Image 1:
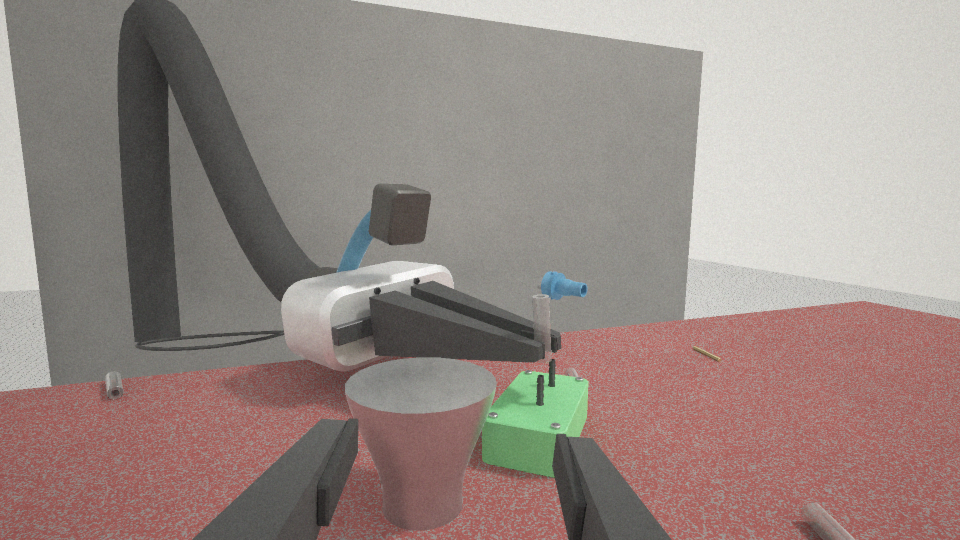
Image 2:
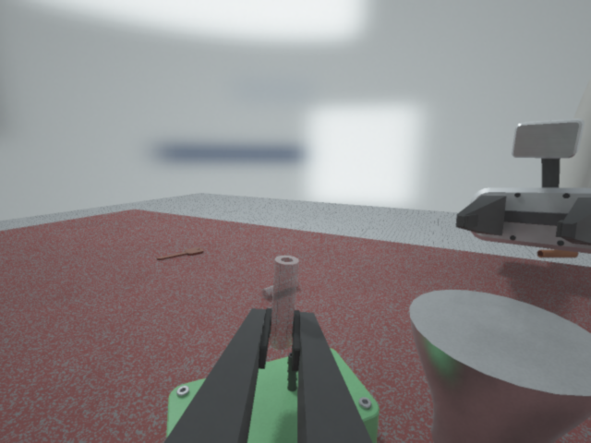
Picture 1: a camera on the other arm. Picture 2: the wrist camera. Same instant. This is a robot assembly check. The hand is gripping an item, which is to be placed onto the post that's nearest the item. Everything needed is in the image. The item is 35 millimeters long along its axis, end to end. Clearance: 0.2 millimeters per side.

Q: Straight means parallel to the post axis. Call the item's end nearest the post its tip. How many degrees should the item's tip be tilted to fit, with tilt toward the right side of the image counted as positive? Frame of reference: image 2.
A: 4°
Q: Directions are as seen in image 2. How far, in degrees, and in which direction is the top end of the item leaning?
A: 4° to the right
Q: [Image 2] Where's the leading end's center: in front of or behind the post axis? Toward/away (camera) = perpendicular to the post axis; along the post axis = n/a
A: in front
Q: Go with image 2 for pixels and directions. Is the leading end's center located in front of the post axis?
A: yes
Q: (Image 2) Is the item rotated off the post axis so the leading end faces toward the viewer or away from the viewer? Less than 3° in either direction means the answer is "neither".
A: neither
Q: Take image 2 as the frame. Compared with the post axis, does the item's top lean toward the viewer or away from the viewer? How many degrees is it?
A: toward, 2°
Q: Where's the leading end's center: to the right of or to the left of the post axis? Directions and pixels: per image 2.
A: left
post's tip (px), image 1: [540, 375]
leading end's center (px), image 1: [543, 360]
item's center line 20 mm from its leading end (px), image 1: [541, 324]
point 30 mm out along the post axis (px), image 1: [542, 320]
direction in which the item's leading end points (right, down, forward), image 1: [0.06, 0.98, 0.18]
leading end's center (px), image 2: [280, 342]
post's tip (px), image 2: [292, 354]
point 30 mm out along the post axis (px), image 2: [292, 286]
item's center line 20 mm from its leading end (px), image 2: [284, 297]
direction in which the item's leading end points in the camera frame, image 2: [-0.08, 0.97, 0.24]
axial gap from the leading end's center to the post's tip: 7 mm
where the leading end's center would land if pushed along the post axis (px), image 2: [280, 357]
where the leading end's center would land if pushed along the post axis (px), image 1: [543, 372]
